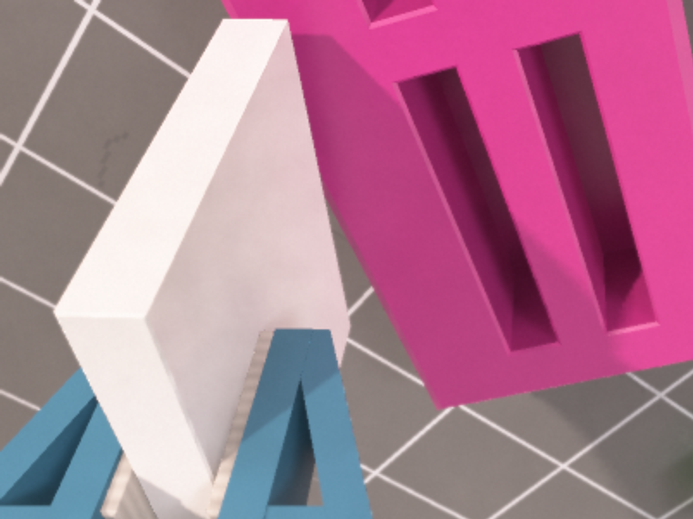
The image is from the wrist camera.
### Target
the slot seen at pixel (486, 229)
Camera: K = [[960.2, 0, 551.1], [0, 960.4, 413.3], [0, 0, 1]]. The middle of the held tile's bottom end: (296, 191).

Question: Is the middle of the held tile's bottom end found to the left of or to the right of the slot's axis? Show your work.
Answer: Leading end at (296, 191), slot at (486, 229)
Gap along the axis ≈ 2.9 mm
Pushed straight in, it lands at (301, 175)
Its miss has a component of 192.0 px to the left
Scale that way ≈ 9.76 px/mm
Offset = 192.0 / 9.76 = 19.7 mm
Answer: left

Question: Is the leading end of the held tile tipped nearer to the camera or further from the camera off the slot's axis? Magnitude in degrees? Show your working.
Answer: Leading end at (296, 191)
30 mm back along its center line: (215, 410)
If it were straight, that would be at (222, 405)
The difference has a component of 6.1 px further from the camera
At about 8.52 px/mm, that's 6.1 / 8.52 = 0.7 mm
Its tail end leans asin(0.7 / 30) = 1° that way, so its leading end points nearer to the camera
Answer: nearer, 1°

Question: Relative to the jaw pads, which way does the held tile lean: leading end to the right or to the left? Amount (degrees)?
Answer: right, 2°

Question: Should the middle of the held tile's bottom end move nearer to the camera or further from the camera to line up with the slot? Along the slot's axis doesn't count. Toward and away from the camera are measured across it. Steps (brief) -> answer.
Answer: Leading end at (296, 191), slot at (486, 229)
Gap along the axis ≈ 2.9 mm
Pushed straight in, it lands at (301, 175)
Its miss has a component of 7.5 px nearer to the camera
Scale that way ≈ 7.97 px/mm
Offset = 7.5 / 7.97 = 0.9 mm
Answer: further

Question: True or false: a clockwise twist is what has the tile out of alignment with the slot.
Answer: True

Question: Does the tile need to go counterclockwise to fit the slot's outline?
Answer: Yes

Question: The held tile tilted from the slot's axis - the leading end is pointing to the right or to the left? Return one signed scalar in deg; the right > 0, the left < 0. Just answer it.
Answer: 1

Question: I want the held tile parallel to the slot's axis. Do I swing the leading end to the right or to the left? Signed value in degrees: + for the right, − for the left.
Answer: -1
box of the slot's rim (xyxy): [396, 68, 557, 353]
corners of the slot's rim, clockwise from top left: (396, 85), (455, 68), (557, 344), (510, 353)
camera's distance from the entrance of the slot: 10.5 cm
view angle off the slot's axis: 35°
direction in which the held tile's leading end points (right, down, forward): [0.03, -0.73, 0.68]
